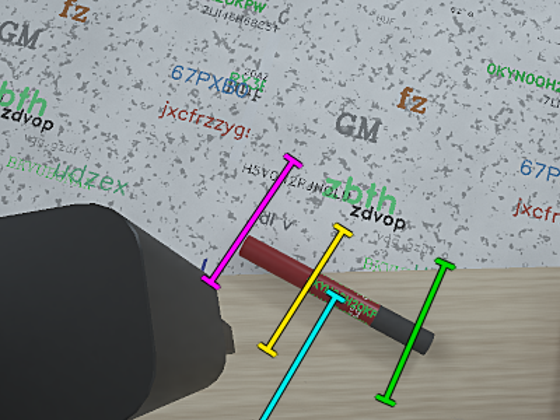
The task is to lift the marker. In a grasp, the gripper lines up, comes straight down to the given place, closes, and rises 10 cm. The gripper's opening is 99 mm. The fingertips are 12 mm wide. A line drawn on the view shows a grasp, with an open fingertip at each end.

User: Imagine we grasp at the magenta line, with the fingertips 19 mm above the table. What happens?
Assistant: The fingers miss it, and close on air.
